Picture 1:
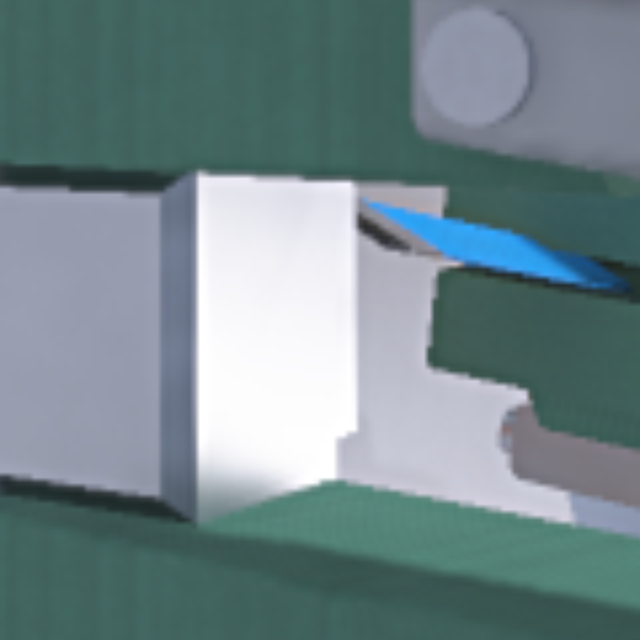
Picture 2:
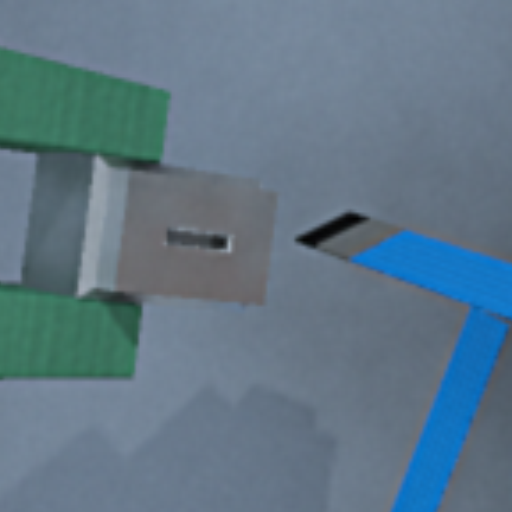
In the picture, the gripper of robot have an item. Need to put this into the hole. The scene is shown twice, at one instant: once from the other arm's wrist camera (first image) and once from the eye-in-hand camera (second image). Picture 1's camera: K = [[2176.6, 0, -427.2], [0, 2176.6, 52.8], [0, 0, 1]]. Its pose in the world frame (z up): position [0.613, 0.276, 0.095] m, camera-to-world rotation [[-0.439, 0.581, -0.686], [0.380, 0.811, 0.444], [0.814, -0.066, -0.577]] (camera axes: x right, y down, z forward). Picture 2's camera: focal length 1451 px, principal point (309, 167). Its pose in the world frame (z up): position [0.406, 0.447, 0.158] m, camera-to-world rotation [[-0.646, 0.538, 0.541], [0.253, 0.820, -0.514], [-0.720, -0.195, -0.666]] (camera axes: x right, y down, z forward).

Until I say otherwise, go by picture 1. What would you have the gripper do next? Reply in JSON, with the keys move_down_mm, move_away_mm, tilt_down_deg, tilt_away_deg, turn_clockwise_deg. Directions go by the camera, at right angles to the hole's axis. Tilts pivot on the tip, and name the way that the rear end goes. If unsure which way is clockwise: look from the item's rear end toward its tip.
{"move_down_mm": 3.0, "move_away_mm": 0.4, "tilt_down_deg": -8, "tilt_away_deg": -2, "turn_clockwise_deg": 30}
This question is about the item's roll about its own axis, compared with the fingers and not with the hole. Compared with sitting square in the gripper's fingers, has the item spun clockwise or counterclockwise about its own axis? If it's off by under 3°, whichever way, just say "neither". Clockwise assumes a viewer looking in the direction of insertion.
Counterclockwise
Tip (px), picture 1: (342, 216)
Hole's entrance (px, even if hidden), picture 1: (180, 290)
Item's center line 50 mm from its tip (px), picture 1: (578, 265)
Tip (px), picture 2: (323, 226)
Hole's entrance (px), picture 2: (199, 239)
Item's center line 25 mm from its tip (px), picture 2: (474, 278)
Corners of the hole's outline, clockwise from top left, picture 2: (169, 229), (230, 236), (228, 250), (168, 242)
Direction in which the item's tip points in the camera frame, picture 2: [-0.56, -0.16, 0.81]
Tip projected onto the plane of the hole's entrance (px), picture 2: (204, 215)
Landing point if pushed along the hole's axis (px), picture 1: (176, 238)
